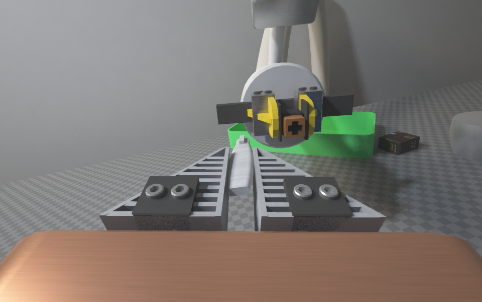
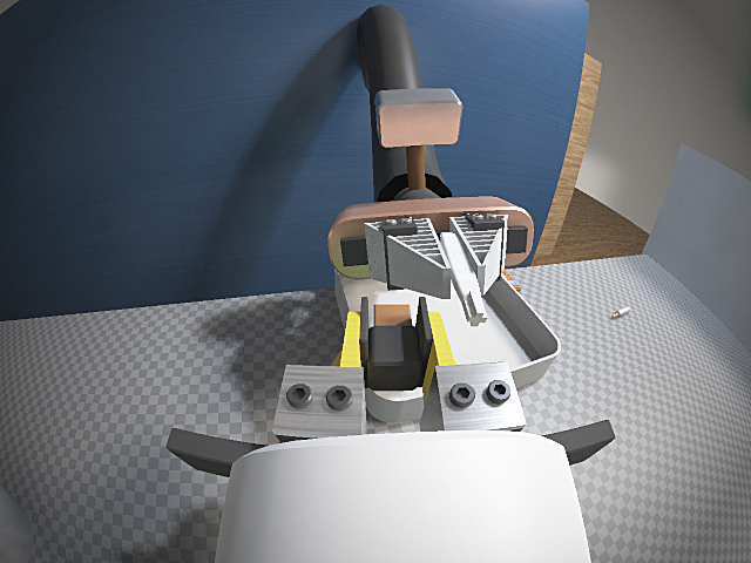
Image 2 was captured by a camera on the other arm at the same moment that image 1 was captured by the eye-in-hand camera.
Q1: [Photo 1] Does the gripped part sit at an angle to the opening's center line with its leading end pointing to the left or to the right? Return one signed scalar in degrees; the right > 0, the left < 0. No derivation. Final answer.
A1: 0.2
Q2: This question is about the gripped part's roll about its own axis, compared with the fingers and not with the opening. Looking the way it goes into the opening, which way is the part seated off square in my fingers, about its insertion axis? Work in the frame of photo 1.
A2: Counterclockwise
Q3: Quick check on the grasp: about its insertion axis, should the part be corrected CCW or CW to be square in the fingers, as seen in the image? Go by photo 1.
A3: CW
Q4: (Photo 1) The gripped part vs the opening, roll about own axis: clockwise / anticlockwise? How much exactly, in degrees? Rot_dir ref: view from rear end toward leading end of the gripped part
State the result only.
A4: 5.6 deg anticlockwise
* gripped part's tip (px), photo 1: (243, 140)
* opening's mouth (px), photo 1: (295, 128)
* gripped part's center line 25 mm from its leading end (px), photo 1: (241, 156)
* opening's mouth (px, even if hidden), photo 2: (391, 316)
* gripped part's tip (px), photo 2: (477, 320)
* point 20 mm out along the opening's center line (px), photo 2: (389, 278)
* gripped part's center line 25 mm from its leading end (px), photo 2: (463, 276)
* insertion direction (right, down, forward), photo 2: [0.00, 0.63, -0.78]
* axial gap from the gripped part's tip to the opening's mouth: 0.24 cm
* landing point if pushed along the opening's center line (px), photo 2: (479, 325)
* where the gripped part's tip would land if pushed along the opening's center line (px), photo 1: (243, 139)
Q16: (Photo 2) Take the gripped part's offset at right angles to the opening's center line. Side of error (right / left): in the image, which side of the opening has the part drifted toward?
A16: Right
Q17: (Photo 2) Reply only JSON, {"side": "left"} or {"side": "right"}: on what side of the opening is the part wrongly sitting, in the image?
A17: {"side": "right"}
